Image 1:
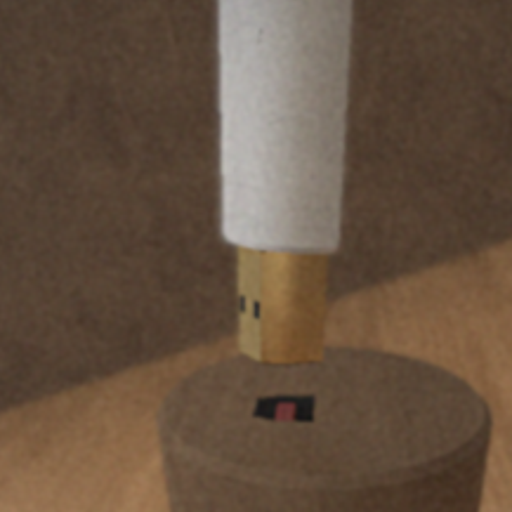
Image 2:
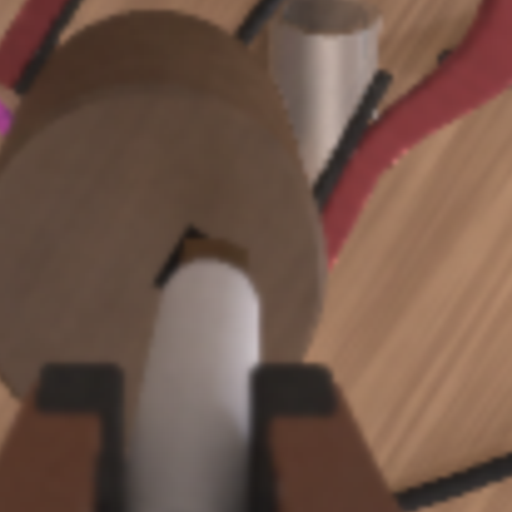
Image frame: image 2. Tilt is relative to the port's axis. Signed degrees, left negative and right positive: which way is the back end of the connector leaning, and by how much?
-6°
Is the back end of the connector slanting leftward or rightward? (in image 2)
It slants leftward.
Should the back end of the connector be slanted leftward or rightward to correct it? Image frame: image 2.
It should be slanted rightward.
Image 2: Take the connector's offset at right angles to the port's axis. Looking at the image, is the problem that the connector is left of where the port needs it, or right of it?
It's right of it.
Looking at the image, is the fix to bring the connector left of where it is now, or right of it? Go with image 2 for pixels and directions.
The fix is to bring it left.
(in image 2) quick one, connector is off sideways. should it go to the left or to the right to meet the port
to the left
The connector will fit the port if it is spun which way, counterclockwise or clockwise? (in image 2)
clockwise
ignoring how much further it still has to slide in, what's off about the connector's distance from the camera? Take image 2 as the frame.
it's too close
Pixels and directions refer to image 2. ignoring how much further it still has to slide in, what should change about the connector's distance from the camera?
make it farther
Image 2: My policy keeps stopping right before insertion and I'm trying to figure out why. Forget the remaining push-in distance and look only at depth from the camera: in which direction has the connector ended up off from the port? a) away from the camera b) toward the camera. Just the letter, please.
b
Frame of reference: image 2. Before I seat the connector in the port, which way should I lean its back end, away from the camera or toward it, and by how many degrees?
Toward the camera, by 3 degrees.
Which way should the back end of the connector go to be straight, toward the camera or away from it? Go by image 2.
Toward the camera, by 3°.
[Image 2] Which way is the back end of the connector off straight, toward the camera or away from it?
Away from the camera, by 3°.
